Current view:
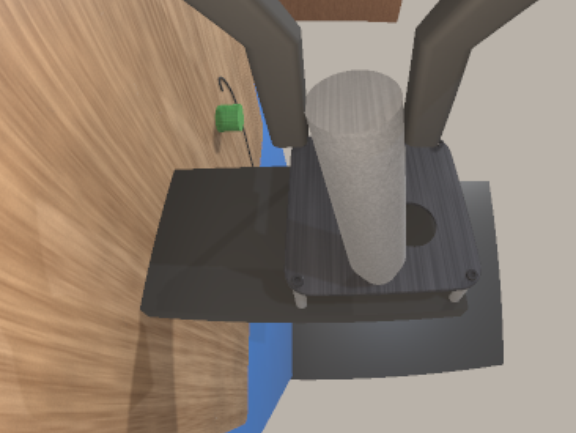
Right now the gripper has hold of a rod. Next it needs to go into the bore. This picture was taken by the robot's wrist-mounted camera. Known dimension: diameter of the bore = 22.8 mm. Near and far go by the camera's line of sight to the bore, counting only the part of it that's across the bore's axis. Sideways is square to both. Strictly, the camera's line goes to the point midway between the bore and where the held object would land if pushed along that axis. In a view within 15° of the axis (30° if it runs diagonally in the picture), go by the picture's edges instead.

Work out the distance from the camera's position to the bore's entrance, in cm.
16.1 cm
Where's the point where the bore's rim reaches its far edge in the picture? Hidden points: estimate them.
(416, 203)
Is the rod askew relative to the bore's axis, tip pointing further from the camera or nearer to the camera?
Further
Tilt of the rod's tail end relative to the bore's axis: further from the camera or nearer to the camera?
Nearer
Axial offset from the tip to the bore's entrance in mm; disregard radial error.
3 mm
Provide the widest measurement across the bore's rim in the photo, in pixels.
52
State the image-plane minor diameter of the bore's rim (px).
43
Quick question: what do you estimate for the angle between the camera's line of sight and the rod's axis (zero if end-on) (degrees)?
25.0
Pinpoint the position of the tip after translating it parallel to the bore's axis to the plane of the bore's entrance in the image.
(378, 270)
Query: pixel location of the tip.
(379, 268)
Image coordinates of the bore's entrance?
(411, 223)
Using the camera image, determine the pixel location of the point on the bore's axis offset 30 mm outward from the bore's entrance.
(425, 179)
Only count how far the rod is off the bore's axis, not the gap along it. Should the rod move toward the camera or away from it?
away
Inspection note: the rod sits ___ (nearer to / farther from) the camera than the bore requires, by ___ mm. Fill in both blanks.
Nearer to, 26 mm
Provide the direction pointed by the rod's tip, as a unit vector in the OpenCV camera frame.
[0.17, 0.56, 0.81]
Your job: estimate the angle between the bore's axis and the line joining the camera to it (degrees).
34.8
